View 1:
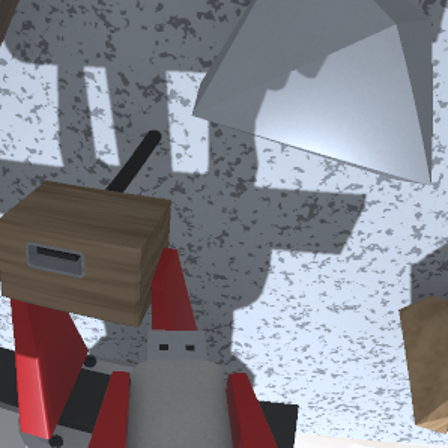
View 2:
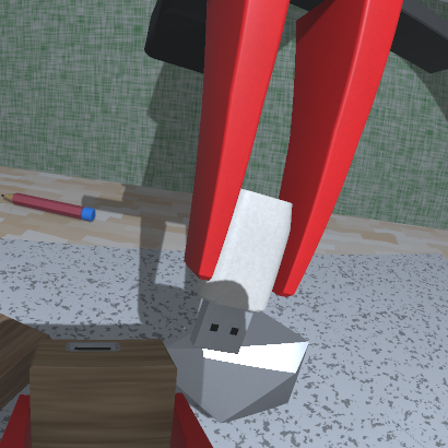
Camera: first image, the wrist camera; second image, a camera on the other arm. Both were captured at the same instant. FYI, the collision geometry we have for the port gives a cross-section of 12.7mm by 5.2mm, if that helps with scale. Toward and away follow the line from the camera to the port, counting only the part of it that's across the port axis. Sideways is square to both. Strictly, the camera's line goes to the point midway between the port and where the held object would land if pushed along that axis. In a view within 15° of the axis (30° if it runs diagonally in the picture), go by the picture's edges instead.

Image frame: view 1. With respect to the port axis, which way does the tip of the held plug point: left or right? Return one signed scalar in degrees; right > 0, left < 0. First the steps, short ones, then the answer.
Tip at (175, 337)
20 mm back along its center line: (178, 405)
If it were straight, that would be at (151, 398)
The difference has a component of 26.5 px right
At about 5.33 px/mm, that's 26.5 / 5.33 = 5.0 mm
Its back end leans asin(5.0 / 20) = 14° that way, so its tip points left
=> -14
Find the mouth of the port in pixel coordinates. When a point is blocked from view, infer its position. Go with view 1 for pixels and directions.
(54, 260)
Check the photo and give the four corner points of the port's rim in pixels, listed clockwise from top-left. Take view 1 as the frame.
(28, 244), (81, 255), (81, 275), (29, 264)
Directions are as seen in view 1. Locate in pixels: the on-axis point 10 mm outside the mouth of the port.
(35, 281)
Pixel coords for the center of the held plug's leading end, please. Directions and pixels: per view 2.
(213, 347)
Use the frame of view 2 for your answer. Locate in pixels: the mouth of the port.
(92, 346)
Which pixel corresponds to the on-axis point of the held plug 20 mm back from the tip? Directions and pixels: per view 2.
(240, 269)
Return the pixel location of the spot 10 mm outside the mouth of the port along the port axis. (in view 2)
(93, 310)
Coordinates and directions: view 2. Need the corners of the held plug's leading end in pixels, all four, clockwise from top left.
(188, 339), (232, 347), (238, 354), (193, 347)
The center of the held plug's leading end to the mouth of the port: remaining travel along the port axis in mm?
3.3 mm
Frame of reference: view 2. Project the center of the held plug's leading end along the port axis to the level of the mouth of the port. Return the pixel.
(212, 359)
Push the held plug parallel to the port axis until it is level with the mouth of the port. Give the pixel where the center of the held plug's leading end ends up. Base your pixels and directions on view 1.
(179, 328)
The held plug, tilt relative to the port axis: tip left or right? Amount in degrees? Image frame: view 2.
15° left
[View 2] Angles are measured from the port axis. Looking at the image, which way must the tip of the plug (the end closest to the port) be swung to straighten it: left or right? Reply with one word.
right
